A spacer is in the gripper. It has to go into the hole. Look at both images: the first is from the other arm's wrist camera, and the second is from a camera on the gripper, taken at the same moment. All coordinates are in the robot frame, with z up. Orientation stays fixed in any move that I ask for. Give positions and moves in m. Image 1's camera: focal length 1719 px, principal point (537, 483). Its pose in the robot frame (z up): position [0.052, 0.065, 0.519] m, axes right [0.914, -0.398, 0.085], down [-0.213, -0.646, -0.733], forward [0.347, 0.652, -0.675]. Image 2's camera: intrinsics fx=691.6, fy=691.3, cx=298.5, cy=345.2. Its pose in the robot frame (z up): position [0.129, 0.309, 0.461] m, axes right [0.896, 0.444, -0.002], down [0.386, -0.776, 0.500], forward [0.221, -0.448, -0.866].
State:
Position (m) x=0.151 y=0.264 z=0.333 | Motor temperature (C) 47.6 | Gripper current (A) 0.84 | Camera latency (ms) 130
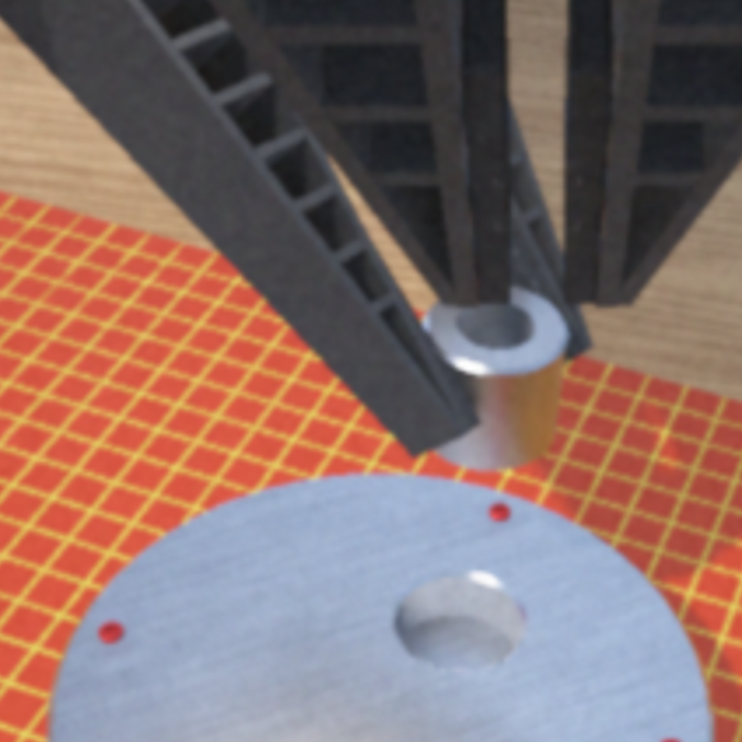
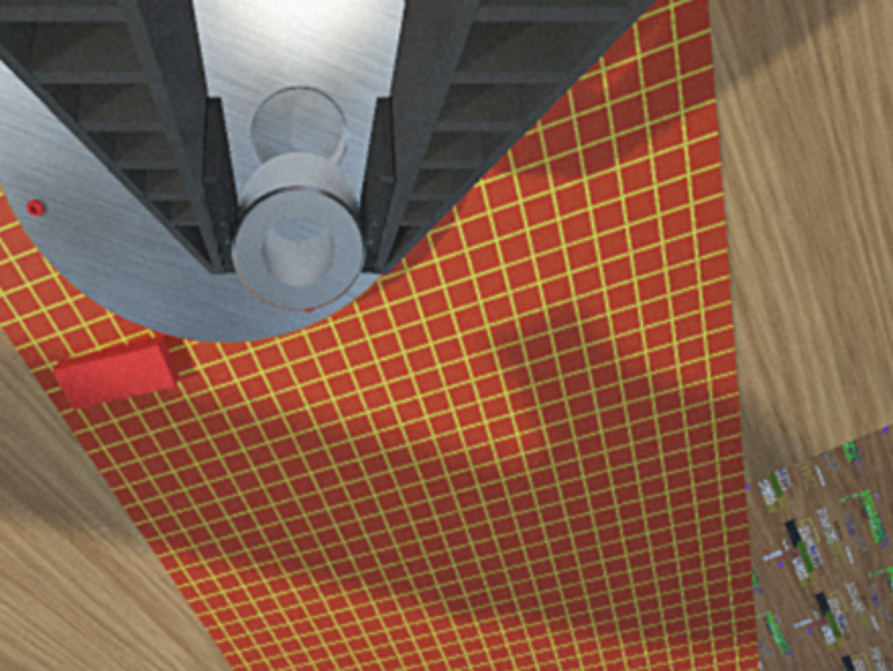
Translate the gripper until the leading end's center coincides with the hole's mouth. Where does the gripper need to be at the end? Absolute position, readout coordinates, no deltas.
x=0.150 y=0.266 z=0.282
